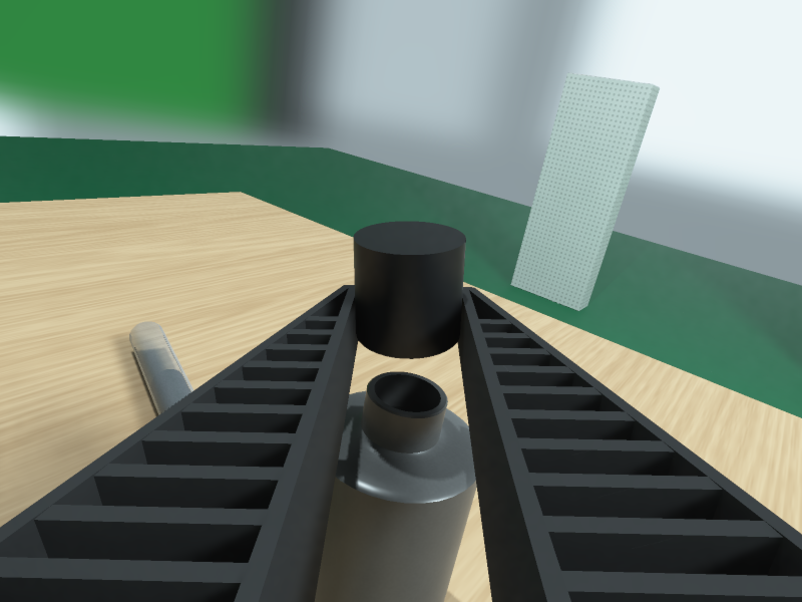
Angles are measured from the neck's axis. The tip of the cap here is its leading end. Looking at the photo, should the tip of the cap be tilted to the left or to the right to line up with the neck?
To the left.
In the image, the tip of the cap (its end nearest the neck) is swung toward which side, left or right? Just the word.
right
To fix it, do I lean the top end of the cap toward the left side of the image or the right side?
Right side
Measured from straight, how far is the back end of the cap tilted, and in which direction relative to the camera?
3.2°, toward the camera
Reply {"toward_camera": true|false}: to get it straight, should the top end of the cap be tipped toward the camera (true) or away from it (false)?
{"toward_camera": false}
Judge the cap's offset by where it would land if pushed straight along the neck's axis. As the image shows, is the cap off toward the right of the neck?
No
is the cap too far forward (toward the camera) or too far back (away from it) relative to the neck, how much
too far back, 3.7 mm
